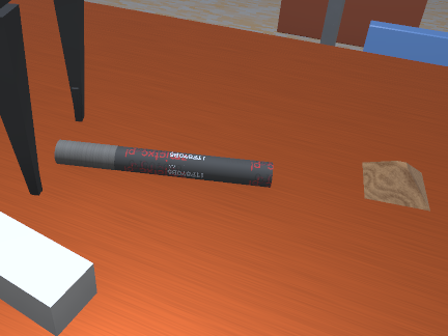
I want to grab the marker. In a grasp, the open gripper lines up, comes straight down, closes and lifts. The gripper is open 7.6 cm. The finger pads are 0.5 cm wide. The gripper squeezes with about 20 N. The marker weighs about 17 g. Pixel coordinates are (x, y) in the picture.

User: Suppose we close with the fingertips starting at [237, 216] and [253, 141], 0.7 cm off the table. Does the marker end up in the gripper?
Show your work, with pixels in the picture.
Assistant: Way in: clear.
The fingers overlap it by 0.9 cm from their tips.
Width at the pads: 1.5 cm
Once gripped, the pads press on it about 5° from head-on.
Weight: about 17 g
Center of mass: [161, 162], 5.5 cm horizontally from the middle of where it's gripped
The pads can hold that.
Answer: Yes
